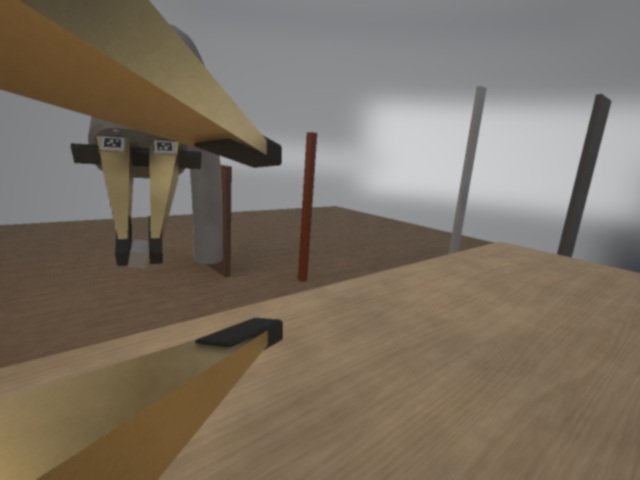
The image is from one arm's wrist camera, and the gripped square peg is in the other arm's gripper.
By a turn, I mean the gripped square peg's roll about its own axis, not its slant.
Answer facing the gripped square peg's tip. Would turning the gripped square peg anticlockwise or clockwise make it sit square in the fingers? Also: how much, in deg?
10.0° anticlockwise
